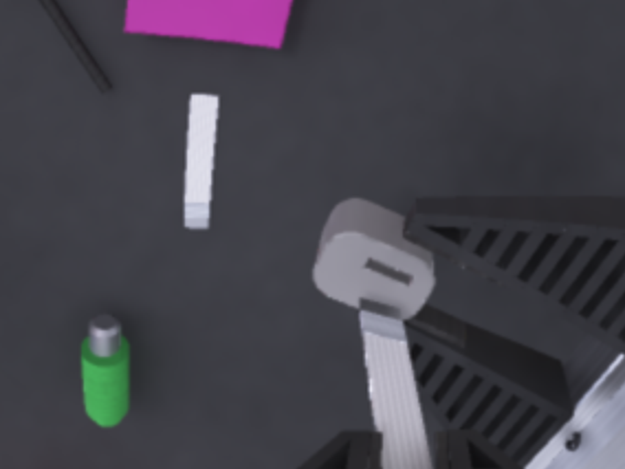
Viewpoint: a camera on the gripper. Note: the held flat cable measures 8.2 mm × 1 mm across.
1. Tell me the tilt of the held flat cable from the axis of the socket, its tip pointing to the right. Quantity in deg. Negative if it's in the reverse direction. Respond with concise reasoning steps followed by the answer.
Tip at [379, 304]
30 mm back along its center line: [399, 423]
If it were straight, that would be at [373, 414]
The difference has a component of 26.4 px to the right
At about 6.55 px/mm, that's 26.4 / 6.55 = 4.0 mm
Its back end leans asin(4.0 / 30) = 8° that way, so its tip points to the left
Final answer: -8
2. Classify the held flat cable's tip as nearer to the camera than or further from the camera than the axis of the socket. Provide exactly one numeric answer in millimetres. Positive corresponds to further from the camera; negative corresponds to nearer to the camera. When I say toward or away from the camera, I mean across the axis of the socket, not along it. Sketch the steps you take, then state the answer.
Tip at [379, 304], socket at [389, 272]
Gap along the axis ≈ 4.5 mm
Pushed straight in, it lands at [379, 292]
Its miss has a component of 19.7 px further from the camera
Scale that way ≈ 4.4 px/mm
Offset = 19.7 / 4.4 = 4.5 mm
Final answer: 4.5
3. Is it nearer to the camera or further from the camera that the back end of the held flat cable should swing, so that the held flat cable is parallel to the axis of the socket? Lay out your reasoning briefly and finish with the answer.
If it were straight, the held flat cable would be seen about 34° from end-on
It's seen about 38° from end-on
Its back end leans 38 - 34 = 4° further from the camera, so its tip points nearer to the camera
Final answer: nearer
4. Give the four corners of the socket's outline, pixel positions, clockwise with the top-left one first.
[369, 258], [414, 277], [408, 286], [364, 267]
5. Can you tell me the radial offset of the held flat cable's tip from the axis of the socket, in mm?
4.8 mm
